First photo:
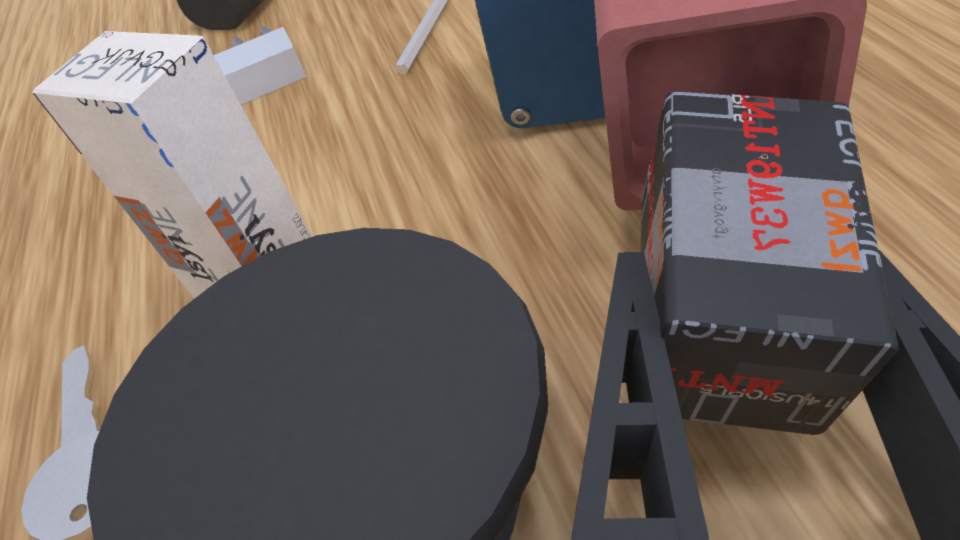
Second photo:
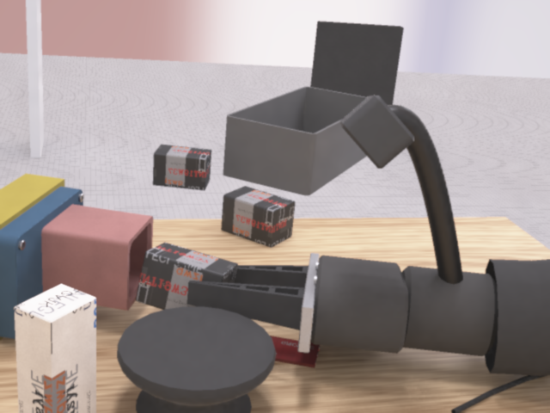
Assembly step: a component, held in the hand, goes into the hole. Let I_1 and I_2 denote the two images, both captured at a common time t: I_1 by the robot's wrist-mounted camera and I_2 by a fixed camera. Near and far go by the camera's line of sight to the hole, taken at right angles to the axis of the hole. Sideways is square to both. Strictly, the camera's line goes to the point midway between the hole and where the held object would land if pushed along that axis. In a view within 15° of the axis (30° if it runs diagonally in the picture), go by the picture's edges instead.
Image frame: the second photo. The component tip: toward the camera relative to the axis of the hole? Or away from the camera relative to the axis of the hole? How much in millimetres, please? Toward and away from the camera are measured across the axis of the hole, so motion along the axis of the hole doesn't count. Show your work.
The second photo: leading end at [150, 270], hole at [140, 262]
The first photo: leading end at [735, 158], hole at [724, 117]
Let g be the gap along the axis, d the offset away from the second photo's camera, and s the offset downward in the second photo
s ≈ 4.3 mm
In the second photo it looks 6.9 mm out along the axis: 0.96 g + 0.29 d = 6.9
In the first photo it looks 0.2 mm across the axis (right is positive): 0.77 d - 0.63 s = 0.2
Solving: g = 6.0 mm, d = 3.8 mm
Answer: 3.8 mm away
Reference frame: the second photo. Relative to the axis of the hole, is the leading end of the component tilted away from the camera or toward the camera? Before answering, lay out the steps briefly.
If it were straight, the component would be seen about 74° from end-on
It's seen about 72° from end-on
Its rear end leans 74 - 72 = 2° toward the camera, so its leading end points away from the camera
Answer: away
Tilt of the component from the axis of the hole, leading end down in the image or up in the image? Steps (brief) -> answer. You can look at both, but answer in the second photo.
Leading end at [150, 270]
20 mm back along its center line: [180, 279]
If it were straight, that would be at [181, 275]
The difference has a component of 4.3 px down in the image
At about 1.65 px/mm, that's 4.3 / 1.65 = 2.6 mm
Its rear end leans asin(2.6 / 20) = 7° that way, so its leading end points up in the image
Answer: up
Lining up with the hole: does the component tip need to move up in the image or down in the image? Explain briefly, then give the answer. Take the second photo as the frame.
Leading end at [150, 270], hole at [140, 262]
Gap along the axis ≈ 6.1 mm
Pushed straight in, it lands at [141, 269]
Its miss has a component of 7.1 px down in the image
Scale that way ≈ 1.64 px/mm
Offset = 7.1 / 1.64 = 4.3 mm
Answer: up
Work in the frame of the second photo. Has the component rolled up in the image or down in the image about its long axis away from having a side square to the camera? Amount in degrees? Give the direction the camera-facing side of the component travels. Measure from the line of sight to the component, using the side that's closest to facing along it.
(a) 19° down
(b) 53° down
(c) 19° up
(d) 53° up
a
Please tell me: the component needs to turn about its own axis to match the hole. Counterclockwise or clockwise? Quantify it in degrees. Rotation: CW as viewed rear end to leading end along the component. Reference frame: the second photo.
11° counterclockwise
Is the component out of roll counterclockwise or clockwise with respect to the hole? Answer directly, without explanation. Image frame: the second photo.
clockwise
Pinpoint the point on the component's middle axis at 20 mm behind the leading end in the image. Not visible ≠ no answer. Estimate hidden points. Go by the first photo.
[741, 238]
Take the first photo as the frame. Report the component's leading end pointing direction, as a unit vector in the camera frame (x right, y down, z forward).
[0.15, -0.81, 0.57]
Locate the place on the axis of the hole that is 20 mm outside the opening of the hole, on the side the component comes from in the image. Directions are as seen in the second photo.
[172, 267]
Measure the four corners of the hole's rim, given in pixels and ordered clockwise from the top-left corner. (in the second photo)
[150, 224], [149, 276], [129, 301], [130, 246]
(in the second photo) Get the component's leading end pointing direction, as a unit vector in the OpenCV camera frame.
[-0.95, -0.26, 0.18]
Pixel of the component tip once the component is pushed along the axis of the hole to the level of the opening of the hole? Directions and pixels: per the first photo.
[730, 138]
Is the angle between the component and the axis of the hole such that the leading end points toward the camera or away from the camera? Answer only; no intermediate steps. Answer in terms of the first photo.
toward
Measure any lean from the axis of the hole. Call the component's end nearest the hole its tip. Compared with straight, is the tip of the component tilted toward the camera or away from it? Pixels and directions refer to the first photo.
The tip is tilted 4° toward the camera.
